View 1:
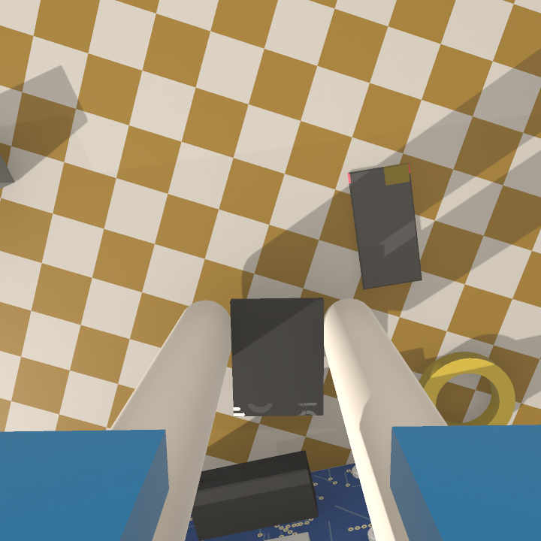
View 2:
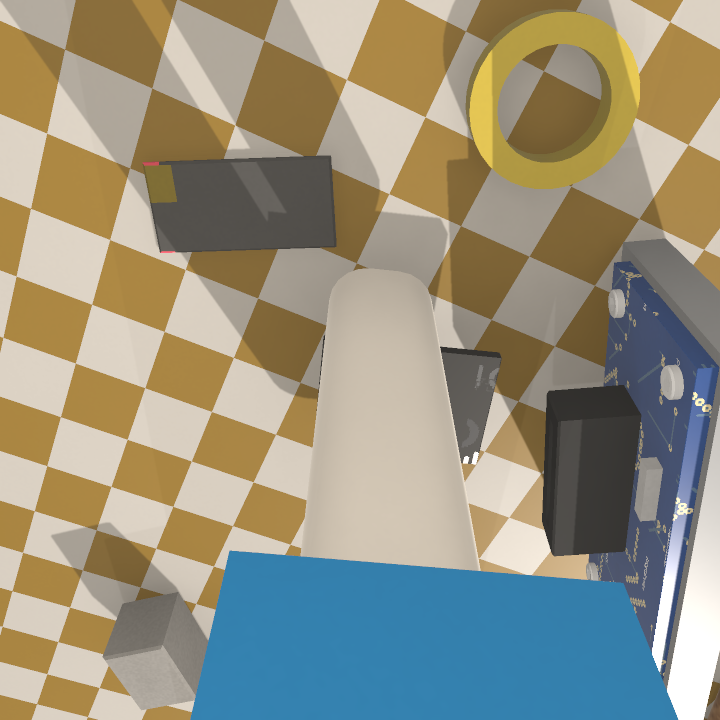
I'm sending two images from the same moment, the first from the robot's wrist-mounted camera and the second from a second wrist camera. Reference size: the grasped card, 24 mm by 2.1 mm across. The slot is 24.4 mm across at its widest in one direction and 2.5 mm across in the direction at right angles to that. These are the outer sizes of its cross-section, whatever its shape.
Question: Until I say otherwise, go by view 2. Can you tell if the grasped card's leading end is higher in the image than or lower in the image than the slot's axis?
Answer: Higher

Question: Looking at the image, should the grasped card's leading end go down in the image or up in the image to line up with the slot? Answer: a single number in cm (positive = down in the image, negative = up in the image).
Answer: 1.29

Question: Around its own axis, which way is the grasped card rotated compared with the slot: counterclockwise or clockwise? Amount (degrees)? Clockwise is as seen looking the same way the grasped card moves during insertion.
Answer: 0°

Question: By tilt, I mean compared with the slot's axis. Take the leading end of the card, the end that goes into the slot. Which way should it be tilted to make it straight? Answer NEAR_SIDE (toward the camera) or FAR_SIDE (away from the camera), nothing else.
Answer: NEAR_SIDE

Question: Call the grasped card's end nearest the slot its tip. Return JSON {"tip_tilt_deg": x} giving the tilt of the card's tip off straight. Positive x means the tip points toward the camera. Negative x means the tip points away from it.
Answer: {"tip_tilt_deg": -7}

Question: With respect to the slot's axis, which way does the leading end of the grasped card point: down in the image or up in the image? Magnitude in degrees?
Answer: Down, 9°

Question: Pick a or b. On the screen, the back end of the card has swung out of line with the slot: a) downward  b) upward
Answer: b
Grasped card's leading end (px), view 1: [278, 414]
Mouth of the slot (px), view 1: [247, 471]
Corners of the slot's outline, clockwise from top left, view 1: [202, 477], [292, 459], [293, 464], [200, 483]
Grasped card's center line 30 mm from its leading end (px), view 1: [277, 306]
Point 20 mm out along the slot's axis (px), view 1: [228, 401]
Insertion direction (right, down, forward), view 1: [0.22, 0.96, 0.19]
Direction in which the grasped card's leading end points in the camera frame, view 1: [0.01, 0.98, 0.20]
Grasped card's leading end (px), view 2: [488, 410]
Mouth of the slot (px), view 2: [549, 476]
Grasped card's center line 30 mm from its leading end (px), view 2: [328, 395]
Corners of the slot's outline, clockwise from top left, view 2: [550, 418], [553, 426], [548, 529], [545, 520]
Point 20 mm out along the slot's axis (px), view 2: [441, 484]
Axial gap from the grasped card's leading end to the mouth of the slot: 1.02 cm
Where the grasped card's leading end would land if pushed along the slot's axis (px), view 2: [542, 406]
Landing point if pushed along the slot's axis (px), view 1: [286, 448]
